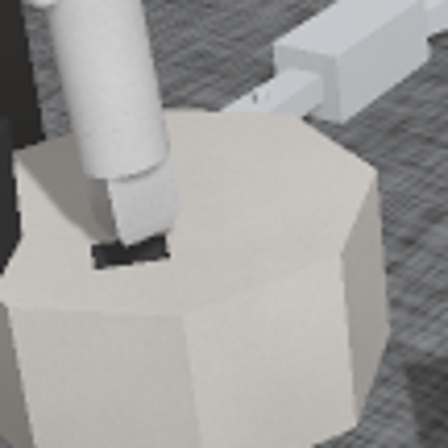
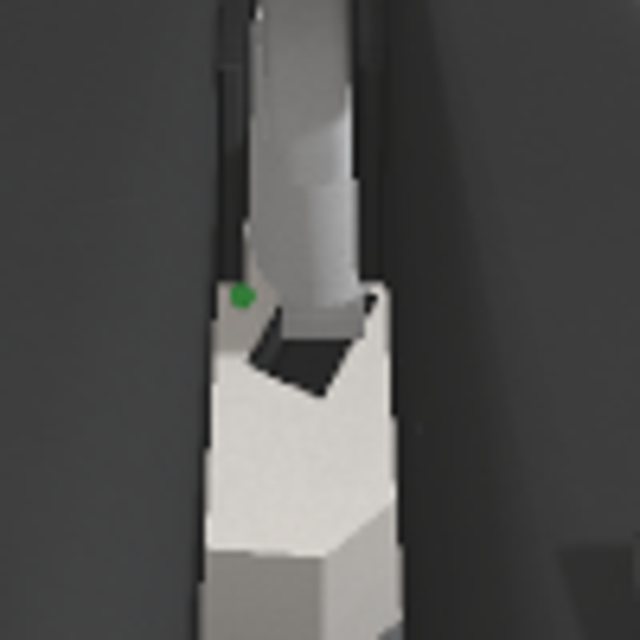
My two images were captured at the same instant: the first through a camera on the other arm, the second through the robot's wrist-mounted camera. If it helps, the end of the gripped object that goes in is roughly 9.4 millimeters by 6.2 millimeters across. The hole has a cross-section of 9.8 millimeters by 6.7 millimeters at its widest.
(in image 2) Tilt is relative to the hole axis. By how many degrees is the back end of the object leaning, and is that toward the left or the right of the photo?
2°, toward the left.
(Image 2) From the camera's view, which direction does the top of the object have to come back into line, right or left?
Right
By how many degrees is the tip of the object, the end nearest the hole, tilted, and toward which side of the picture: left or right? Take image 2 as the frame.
2° to the right
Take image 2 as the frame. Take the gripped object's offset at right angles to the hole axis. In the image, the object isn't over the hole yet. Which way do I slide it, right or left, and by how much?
Left, 1.0 mm
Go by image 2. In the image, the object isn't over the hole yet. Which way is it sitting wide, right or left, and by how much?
Right, 1.0 mm
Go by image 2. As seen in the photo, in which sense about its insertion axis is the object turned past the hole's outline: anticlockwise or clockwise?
anticlockwise
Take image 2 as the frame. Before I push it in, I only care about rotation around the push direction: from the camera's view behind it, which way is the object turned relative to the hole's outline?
Counterclockwise
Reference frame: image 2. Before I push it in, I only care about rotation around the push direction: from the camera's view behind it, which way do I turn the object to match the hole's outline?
Clockwise
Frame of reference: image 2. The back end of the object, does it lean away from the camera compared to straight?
No
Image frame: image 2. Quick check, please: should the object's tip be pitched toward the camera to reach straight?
Yes
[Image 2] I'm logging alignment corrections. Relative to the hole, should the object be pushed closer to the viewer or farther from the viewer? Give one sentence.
It should be pushed closer to the viewer.
